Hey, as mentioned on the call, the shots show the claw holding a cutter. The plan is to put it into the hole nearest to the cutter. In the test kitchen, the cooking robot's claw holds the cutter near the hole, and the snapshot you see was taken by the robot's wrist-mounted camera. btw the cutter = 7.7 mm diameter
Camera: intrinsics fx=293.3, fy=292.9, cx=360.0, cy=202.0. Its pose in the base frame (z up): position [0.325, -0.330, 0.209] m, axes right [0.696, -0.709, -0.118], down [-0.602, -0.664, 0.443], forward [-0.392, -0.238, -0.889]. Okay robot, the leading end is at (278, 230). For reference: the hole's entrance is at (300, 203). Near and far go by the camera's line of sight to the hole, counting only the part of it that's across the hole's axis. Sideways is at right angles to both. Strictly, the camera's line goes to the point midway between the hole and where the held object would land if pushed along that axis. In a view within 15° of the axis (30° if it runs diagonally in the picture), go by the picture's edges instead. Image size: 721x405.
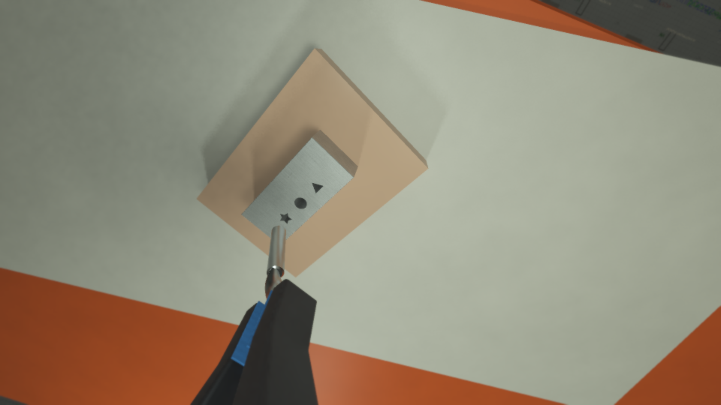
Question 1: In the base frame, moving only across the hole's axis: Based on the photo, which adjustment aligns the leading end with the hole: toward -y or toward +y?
-y
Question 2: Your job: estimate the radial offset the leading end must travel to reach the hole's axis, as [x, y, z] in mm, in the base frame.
[-1.6, -1.8, 0.0]
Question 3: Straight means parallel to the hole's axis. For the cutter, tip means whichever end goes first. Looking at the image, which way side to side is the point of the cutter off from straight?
Left
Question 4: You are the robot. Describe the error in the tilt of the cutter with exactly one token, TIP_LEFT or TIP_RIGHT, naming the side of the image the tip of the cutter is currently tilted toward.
TIP_LEFT
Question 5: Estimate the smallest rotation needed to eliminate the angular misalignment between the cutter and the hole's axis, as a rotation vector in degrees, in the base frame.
[-14, -11, 0]
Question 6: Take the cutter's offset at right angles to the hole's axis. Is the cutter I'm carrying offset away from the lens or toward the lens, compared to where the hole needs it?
It's offset toward the lens.
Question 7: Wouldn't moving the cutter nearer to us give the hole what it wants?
No
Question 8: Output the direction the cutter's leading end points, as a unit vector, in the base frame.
[-0.19, 0.24, -0.95]
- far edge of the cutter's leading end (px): (276, 234)
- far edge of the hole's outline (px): (297, 207)
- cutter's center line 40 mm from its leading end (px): (274, 281)
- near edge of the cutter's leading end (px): (281, 226)
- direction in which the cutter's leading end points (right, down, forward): [-0.19, -0.47, 0.86]
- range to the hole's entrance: 20.1 cm
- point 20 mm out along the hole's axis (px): (290, 217)
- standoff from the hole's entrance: 38.8 mm
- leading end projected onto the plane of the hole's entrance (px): (300, 200)
